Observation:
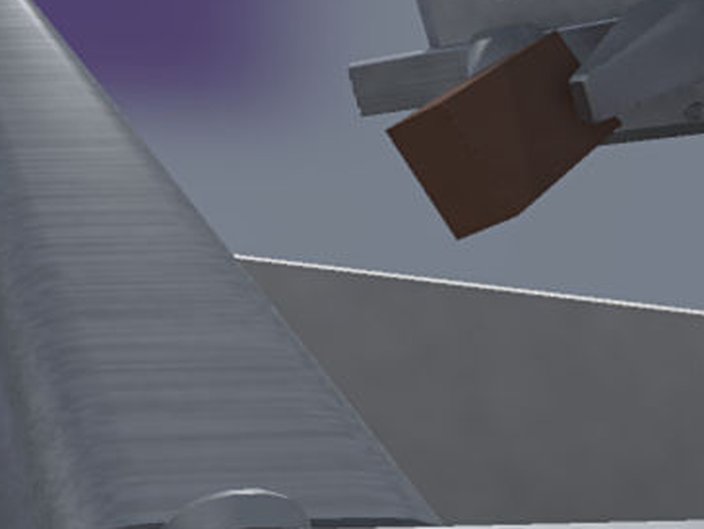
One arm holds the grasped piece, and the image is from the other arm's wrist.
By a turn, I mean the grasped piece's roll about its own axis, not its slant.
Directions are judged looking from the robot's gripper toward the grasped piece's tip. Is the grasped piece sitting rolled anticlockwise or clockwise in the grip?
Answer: clockwise
